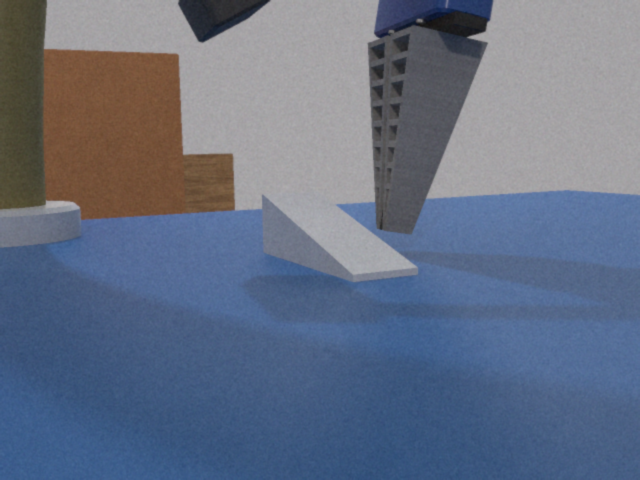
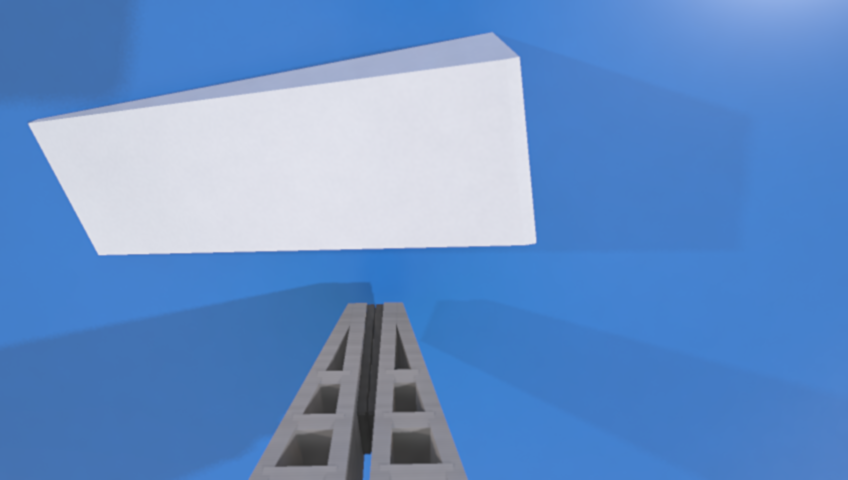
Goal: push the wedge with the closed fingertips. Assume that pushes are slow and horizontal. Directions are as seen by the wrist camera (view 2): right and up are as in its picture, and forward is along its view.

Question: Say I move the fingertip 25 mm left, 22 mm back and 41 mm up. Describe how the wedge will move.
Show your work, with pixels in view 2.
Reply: The push goes from (377, 324) to (235, 126).
In view 2, it goes mostly up.
The center of mass is at (333, 155).
The push's line passes left of the center of mass.
Pushing up, left of the center of mass, turns it clockwise.
Answer: It slides, and turns clockwise by about 35° (seen from above).

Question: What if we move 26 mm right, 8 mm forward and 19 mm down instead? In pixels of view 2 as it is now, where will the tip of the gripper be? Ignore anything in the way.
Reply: (486, 398)
